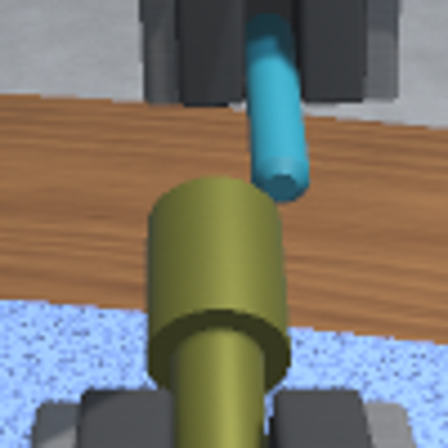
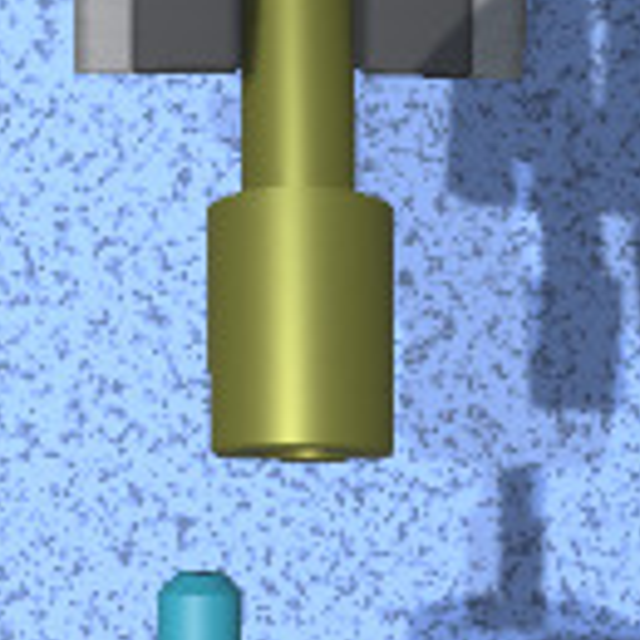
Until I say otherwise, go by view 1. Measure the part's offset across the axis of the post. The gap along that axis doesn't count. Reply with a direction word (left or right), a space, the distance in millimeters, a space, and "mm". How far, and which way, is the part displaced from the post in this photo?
left 8 mm

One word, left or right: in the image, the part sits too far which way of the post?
left

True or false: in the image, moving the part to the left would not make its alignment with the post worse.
False

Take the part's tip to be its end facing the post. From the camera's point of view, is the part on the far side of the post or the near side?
The near side

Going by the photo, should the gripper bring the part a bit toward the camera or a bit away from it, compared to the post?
A bit away from the camera, 2 mm.

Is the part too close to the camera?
Yes.

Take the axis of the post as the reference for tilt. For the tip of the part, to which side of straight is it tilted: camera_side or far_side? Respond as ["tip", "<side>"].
["tip", "camera_side"]

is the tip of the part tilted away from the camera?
no

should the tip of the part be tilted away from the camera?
yes
